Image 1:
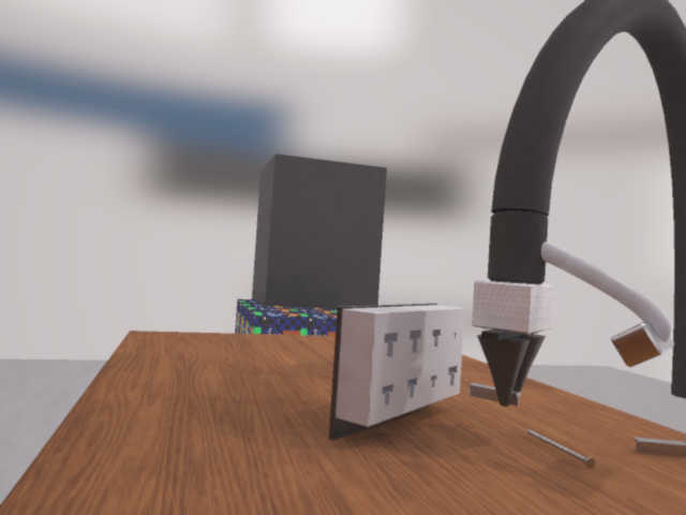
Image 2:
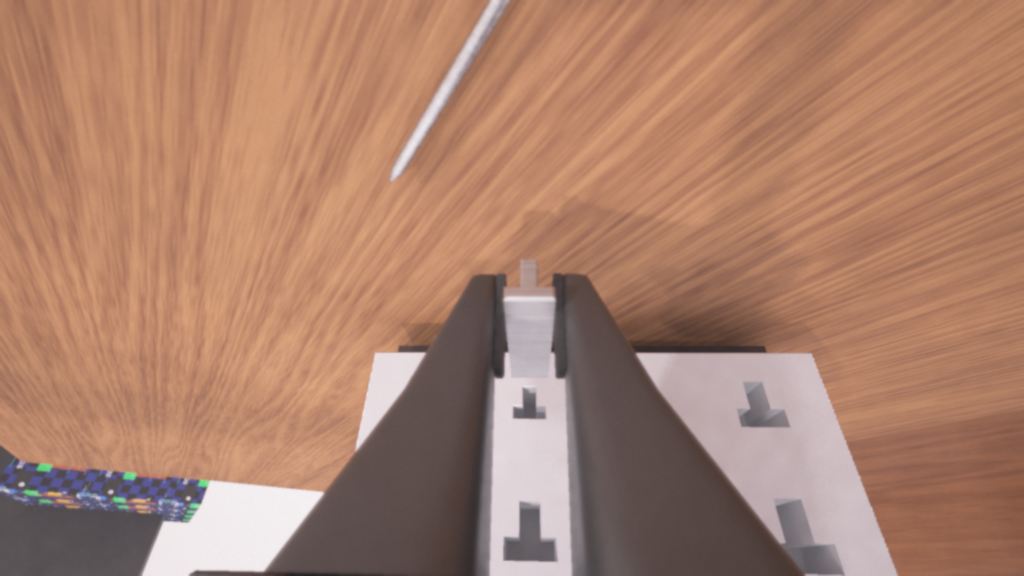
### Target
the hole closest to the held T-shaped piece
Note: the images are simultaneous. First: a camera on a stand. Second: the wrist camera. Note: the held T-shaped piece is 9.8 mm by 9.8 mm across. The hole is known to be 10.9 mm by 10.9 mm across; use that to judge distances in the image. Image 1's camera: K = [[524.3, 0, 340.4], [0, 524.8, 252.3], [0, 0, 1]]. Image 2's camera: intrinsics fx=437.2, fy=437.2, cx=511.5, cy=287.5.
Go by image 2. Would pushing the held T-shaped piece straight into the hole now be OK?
Yes. It's lined up and straight, so guide it straight in.
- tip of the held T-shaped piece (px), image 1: x=470, y=389
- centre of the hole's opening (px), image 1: x=433, y=382
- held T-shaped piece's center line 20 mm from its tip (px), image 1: x=494, y=394
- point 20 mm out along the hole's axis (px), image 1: x=455, y=386
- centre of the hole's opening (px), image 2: x=529, y=402
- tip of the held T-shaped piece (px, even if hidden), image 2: x=529, y=361
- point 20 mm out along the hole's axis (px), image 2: x=529, y=380
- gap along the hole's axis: 33.7 mm
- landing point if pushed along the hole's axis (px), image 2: x=529, y=402
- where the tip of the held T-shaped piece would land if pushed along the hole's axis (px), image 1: x=433, y=382
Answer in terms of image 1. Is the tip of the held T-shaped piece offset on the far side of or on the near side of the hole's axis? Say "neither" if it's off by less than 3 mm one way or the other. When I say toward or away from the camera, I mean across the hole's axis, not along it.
neither
